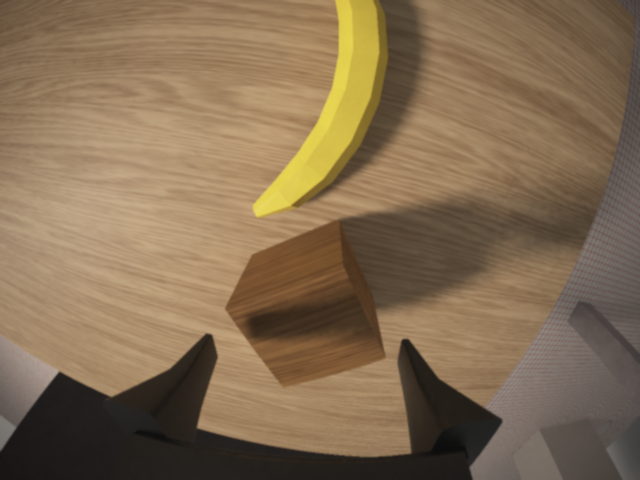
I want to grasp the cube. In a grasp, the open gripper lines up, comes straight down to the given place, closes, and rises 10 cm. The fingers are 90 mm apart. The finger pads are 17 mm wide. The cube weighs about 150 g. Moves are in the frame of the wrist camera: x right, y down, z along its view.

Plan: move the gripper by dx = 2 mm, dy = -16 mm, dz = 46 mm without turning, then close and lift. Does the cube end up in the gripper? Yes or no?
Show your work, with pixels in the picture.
Open fingertips: [240, 297] and [385, 299]
Their height above the table: 26 mm
Way in: clear.
The fingers overlap it by 37 mm from their tips.
Width at the pads: 75 mm
Once gripped, the pads press on it about 10° from head-on.
Weight: about 150 g
Center of mass: [311, 302], 2 mm horizontally from the middle of where it's gripped
The pads can hold that.
Answer: Yes

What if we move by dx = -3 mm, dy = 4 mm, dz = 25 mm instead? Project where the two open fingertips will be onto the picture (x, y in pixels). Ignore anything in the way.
[223, 336] and [381, 341]

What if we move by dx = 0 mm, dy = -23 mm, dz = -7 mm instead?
[207, 304] and [405, 308]
